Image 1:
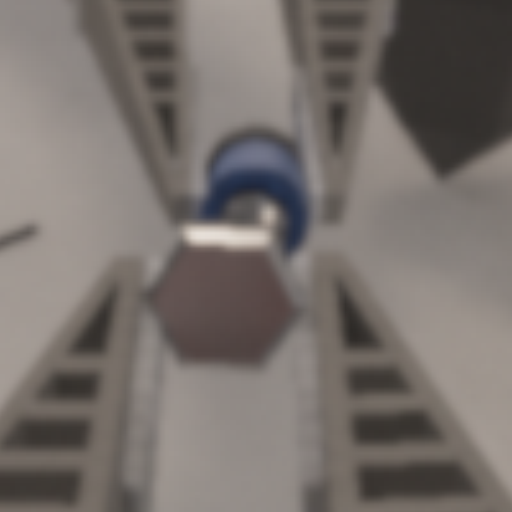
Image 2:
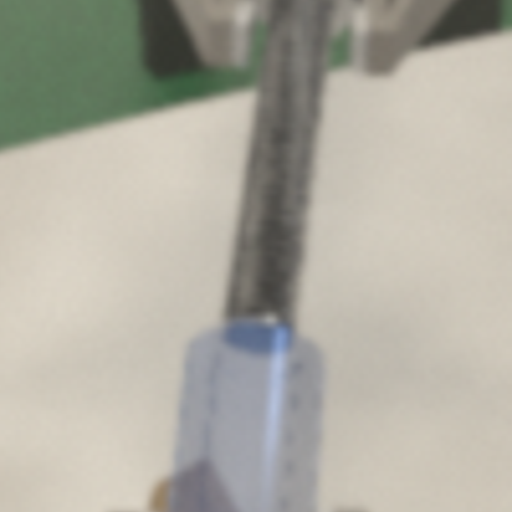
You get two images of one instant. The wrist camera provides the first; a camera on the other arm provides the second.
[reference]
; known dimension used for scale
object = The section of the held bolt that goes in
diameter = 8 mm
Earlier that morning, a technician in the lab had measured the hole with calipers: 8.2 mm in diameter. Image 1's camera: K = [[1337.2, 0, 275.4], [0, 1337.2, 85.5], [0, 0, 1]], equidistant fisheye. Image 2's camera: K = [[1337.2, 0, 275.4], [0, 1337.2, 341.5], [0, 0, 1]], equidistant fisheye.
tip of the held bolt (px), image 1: (254, 224)
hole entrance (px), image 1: (253, 221)
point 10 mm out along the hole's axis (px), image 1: (252, 233)
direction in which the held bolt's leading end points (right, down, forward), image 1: [0.03, -0.03, 1.00]
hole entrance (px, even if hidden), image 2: (256, 357)
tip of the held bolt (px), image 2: (257, 339)
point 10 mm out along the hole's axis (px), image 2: (263, 272)
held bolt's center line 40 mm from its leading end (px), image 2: (298, 36)
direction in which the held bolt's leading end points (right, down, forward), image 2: [-0.11, 0.89, -0.45]
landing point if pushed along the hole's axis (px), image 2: (255, 357)
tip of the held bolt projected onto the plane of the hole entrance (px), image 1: (254, 221)
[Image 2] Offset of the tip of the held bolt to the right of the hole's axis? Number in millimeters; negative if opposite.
-0.1
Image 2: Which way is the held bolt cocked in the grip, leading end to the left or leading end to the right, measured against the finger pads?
left
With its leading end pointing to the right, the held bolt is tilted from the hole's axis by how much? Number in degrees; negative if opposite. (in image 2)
-2
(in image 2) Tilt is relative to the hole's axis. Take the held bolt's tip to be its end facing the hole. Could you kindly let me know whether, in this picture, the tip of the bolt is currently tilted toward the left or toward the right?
The tip is tilted toward the left.
